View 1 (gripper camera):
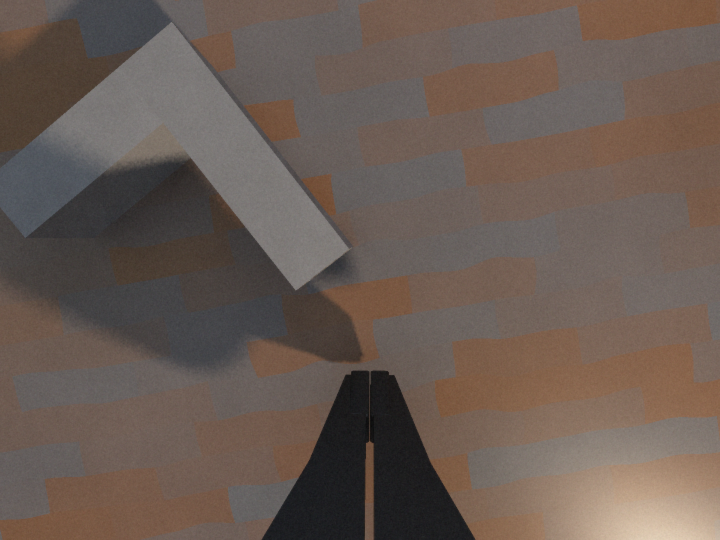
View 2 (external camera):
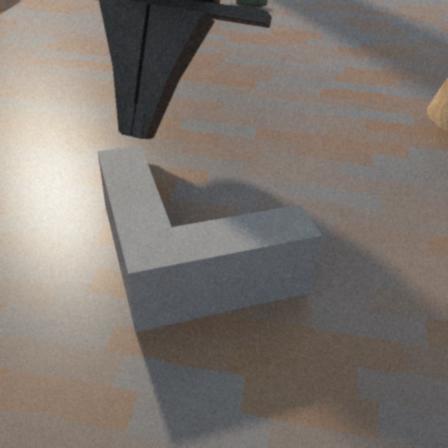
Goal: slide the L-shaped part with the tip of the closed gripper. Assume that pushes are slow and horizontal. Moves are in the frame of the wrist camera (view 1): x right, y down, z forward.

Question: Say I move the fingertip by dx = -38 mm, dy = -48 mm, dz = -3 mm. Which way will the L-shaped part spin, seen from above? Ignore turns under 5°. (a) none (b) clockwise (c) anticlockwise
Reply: a

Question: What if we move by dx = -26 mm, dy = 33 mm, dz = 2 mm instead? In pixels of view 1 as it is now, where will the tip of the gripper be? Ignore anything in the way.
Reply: [292, 478]

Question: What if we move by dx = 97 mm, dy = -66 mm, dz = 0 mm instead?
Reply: [656, 187]
